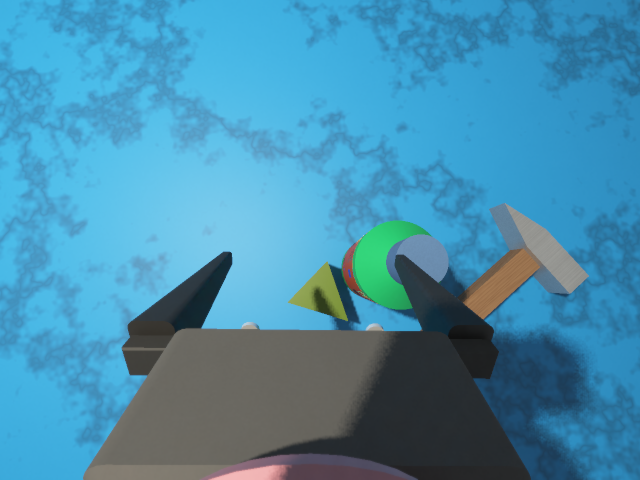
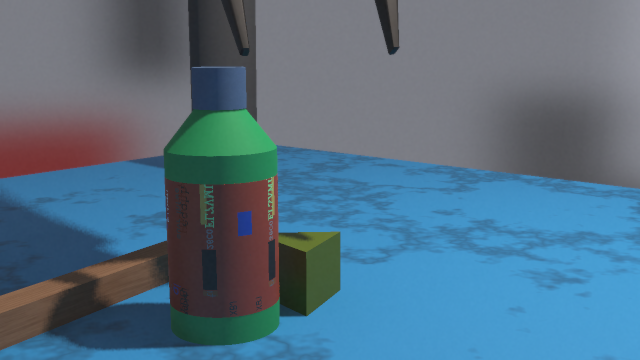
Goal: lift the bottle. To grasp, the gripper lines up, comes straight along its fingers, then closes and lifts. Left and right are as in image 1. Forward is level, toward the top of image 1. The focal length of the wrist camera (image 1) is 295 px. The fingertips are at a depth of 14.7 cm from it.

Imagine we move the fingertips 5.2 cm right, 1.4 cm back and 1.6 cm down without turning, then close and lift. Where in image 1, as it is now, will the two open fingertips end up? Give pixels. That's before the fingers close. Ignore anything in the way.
[334, 285] and [481, 287]

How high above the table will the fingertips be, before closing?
13.2 cm

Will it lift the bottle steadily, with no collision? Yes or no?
No
